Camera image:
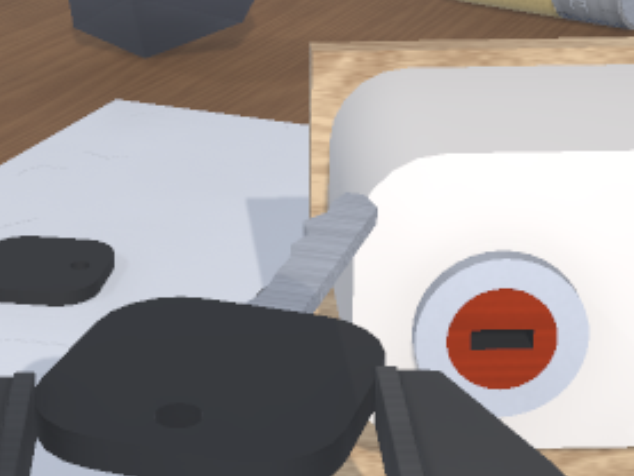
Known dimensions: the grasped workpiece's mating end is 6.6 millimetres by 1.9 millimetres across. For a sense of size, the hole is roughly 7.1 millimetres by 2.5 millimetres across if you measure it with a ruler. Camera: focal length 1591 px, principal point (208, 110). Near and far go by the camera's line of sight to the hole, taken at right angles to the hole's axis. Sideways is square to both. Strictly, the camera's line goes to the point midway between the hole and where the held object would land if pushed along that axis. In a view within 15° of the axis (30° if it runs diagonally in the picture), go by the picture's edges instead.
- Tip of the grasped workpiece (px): (354, 201)
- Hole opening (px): (502, 339)
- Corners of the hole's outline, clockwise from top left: (470, 330), (534, 328), (533, 348), (470, 349)
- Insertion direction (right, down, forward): [-0.01, -0.31, 0.95]
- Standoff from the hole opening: 1 mm
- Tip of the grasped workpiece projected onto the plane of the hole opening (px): (353, 196)
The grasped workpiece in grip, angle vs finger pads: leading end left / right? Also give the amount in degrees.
21° right
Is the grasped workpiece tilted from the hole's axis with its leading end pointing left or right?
Right
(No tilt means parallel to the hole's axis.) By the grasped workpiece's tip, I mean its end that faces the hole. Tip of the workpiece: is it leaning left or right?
Right.
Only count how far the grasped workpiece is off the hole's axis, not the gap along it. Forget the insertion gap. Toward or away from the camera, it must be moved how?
Away from the camera
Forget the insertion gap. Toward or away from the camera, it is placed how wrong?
Too much toward the camera
